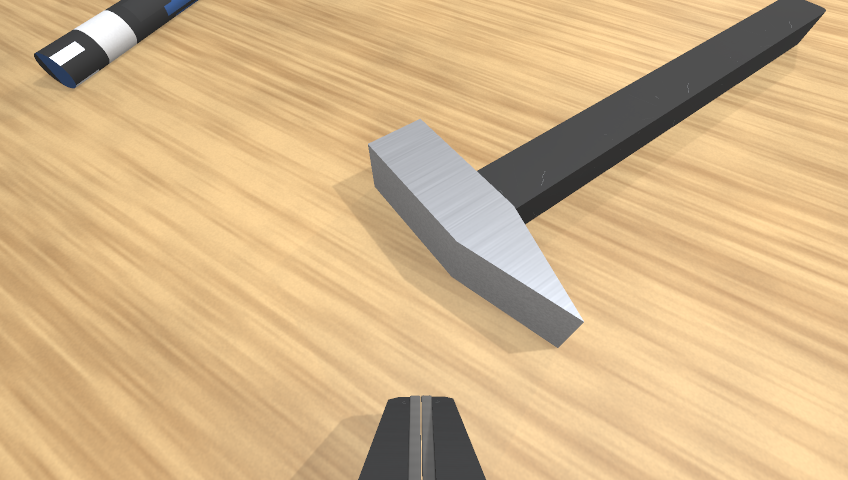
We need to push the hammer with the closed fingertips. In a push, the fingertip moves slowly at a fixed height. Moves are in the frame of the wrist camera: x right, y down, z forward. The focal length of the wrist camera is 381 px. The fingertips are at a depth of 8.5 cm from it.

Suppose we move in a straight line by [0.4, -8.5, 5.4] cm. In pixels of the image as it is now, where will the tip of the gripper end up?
[433, 110]

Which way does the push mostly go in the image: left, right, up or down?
up

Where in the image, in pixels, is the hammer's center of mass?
[493, 192]

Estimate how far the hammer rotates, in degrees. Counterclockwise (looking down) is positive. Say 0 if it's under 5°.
-21

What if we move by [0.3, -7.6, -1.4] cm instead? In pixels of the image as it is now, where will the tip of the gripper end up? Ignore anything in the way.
[433, 30]

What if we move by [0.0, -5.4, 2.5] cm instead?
[421, 183]

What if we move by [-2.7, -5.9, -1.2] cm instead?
[278, 125]
